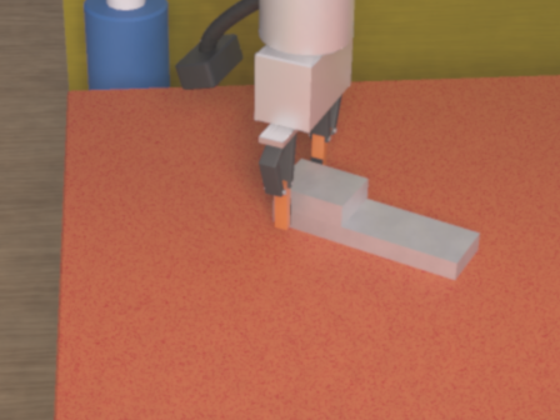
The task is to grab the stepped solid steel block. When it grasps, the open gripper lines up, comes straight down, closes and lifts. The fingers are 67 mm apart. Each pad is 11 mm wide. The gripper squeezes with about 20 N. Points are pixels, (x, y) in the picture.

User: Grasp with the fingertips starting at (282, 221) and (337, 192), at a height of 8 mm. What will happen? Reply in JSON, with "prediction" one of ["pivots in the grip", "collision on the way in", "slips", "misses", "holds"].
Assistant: {"prediction": "pivots in the grip"}
